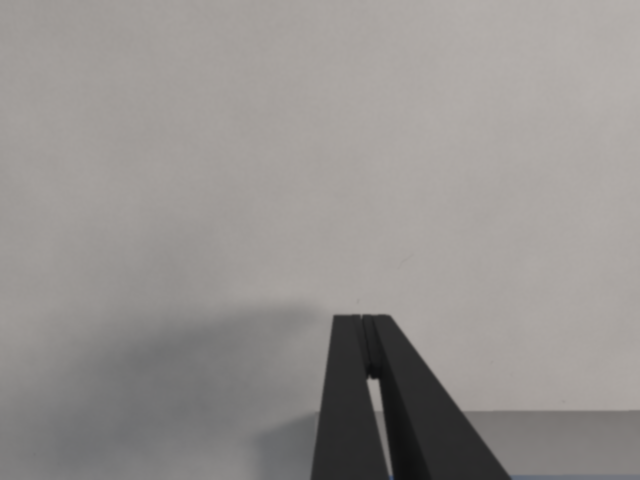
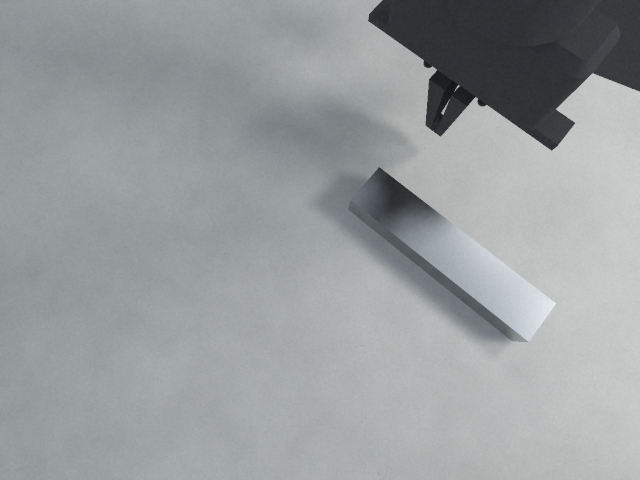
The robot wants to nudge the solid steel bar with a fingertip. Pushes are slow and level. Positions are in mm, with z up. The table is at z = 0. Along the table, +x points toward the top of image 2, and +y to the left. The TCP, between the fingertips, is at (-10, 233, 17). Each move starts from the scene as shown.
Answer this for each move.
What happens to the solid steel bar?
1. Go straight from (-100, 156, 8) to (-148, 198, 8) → It slides, and turns clockwise by about 25° (seen from above).
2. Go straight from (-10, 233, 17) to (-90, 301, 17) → It slides, and turns counterclockwise by about 40° (seen from above).
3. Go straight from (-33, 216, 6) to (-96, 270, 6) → It slides, and turns counterclockwise by about 35° (seen from above).
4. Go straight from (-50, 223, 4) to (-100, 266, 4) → It slides, and turns counterclockwise by about 40° (seen from above).
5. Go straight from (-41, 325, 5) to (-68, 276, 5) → It slides along with almost no turn.
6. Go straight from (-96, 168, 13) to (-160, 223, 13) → It slides, and turns clockwise by about 40° (seen from above).
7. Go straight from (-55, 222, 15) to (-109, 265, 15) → It slides, and turns counterclockwise by about 40° (seen from above).
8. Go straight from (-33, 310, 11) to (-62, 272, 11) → It slides along with almost no turn.
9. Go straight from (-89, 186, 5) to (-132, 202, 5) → It slides, and turns clockwise by about 25° (seen from above).
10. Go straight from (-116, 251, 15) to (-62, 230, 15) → It slides, and turns clockwise by about 25° (seen from above).
